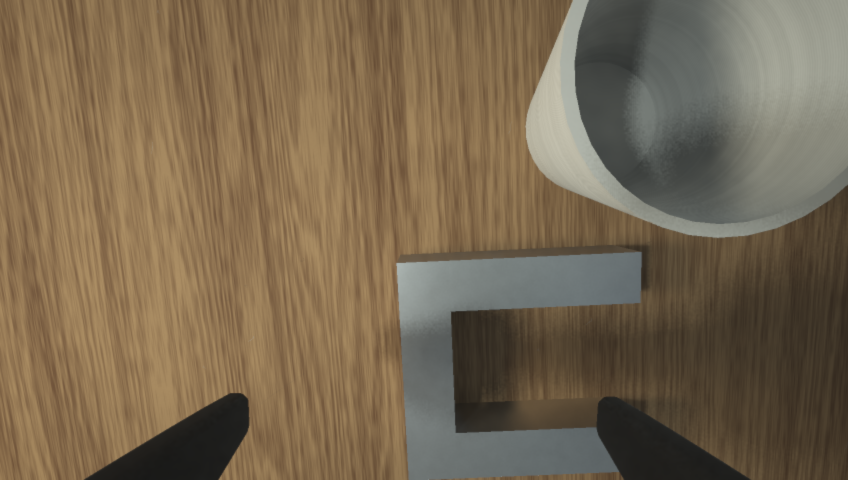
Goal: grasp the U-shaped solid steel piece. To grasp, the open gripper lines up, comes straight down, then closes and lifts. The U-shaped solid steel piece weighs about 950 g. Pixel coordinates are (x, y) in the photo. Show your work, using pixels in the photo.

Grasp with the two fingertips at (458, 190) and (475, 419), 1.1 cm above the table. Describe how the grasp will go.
Way in: a finger hits the U-shaped solid steel piece at (488, 434).
Answer: A finger hits the U-shaped solid steel piece on the way in.
